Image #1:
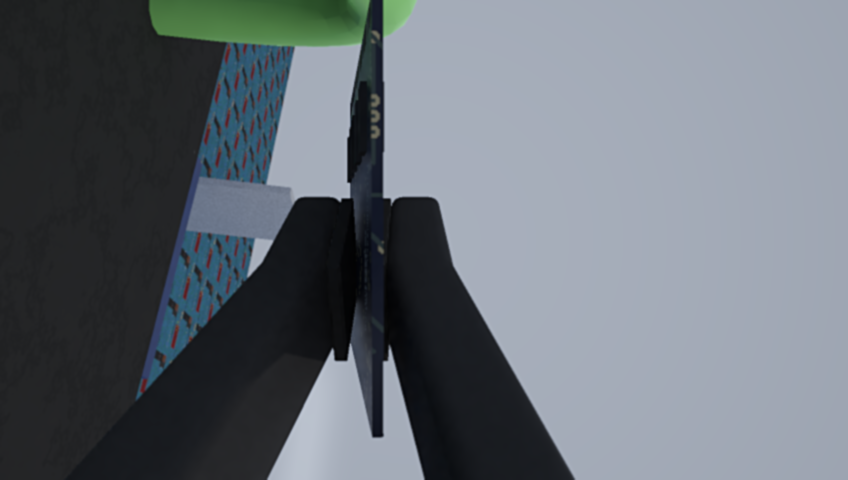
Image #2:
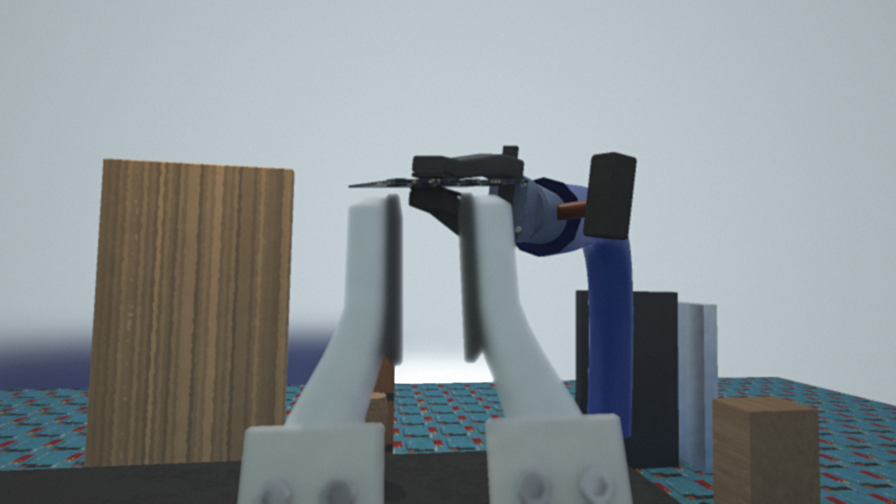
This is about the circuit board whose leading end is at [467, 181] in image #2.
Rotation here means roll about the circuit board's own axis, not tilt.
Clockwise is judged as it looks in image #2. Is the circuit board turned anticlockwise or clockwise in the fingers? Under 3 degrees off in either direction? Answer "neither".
Anticlockwise
